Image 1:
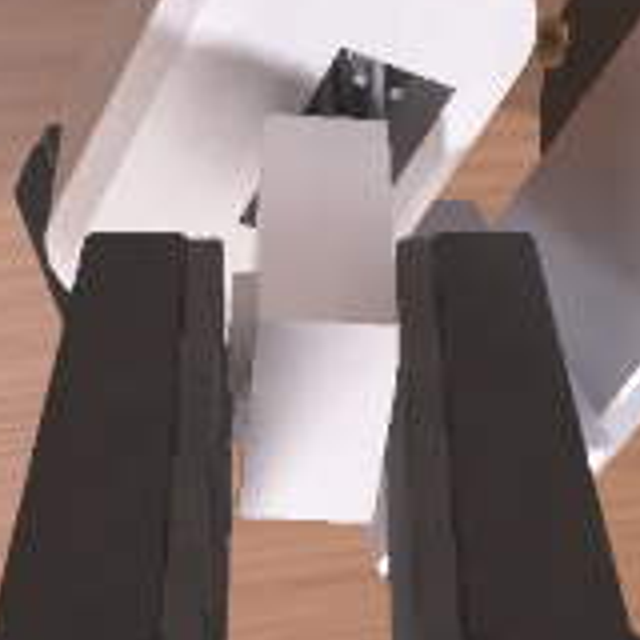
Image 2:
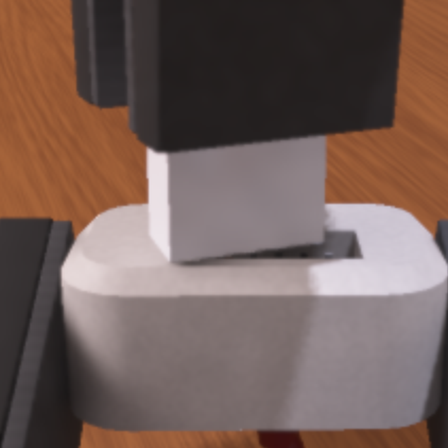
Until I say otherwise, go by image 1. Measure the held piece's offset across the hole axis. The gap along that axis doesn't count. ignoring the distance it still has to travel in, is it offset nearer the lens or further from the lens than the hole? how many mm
further from the lens, 3.8 mm
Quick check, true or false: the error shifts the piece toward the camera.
False
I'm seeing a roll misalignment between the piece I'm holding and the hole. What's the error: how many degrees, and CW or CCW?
20° CCW
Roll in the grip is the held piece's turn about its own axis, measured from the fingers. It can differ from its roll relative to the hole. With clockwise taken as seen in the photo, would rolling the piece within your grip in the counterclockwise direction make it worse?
No
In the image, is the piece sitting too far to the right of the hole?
No
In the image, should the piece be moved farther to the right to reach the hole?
Yes
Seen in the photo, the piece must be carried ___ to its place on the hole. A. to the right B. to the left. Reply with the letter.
A
